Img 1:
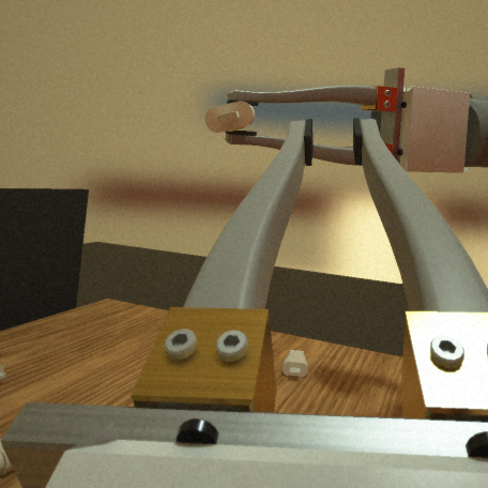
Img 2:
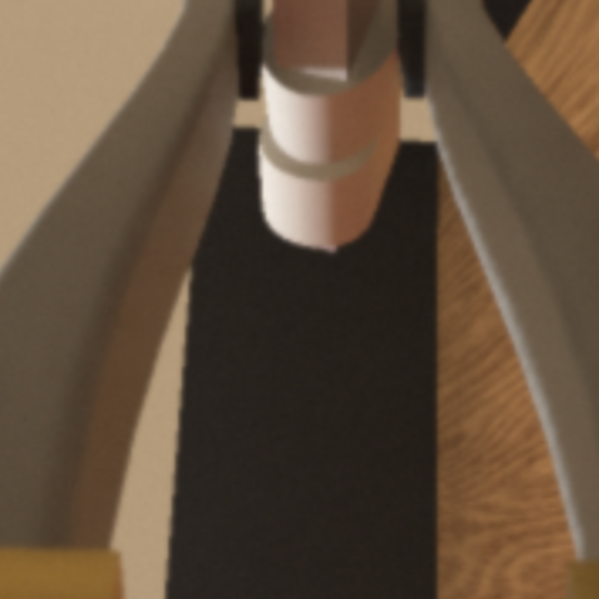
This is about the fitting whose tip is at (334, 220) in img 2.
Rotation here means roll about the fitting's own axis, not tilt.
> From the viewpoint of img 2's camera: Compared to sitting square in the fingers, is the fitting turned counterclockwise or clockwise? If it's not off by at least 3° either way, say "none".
Clockwise
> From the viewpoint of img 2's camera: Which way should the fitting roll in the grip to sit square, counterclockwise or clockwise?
Counterclockwise
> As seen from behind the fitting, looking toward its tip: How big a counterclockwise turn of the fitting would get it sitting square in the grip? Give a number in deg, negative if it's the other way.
17
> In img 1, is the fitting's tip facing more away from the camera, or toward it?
Toward
